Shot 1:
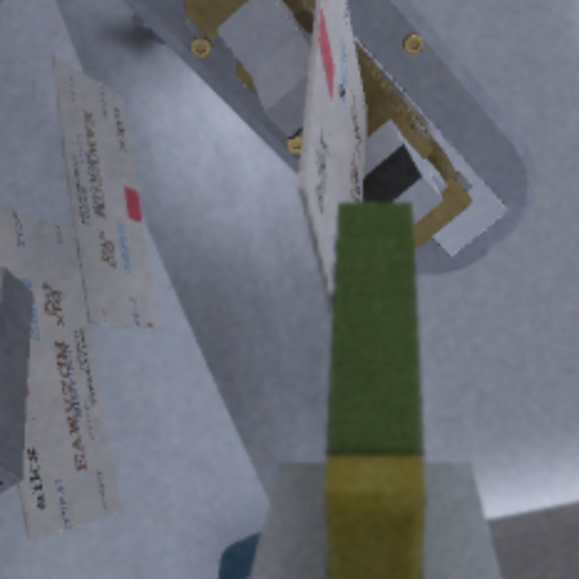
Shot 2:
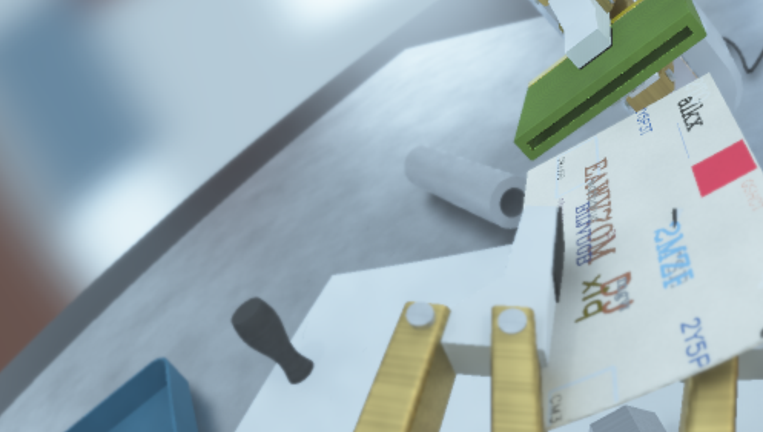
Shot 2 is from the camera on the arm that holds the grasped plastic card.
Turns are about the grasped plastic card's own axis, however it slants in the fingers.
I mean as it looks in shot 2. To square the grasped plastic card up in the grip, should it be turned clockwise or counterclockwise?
clockwise

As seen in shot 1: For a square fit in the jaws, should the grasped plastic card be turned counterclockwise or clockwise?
counterclockwise

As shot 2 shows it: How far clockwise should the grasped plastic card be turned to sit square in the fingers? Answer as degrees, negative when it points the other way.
30.4
